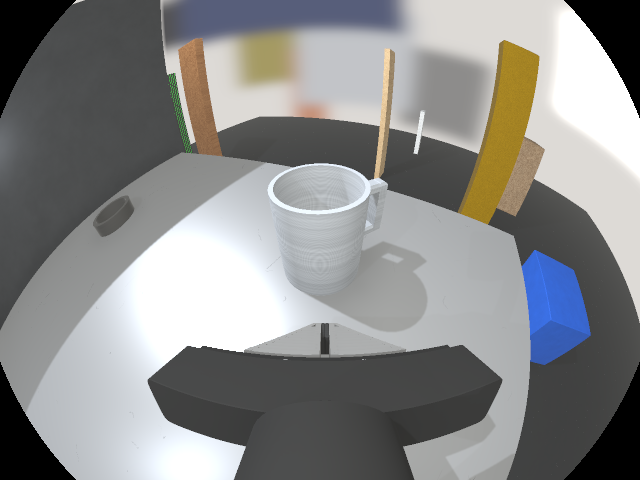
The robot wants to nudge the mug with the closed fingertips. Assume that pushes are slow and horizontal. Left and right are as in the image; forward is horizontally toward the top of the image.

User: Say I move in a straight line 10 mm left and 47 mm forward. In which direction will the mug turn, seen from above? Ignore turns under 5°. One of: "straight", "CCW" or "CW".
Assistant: CW

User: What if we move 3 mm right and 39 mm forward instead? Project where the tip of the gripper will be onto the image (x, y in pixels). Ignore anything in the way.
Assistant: (328, 284)

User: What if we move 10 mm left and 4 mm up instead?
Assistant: (310, 329)

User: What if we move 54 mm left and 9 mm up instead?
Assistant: (244, 323)

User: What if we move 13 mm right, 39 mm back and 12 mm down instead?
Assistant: (345, 389)
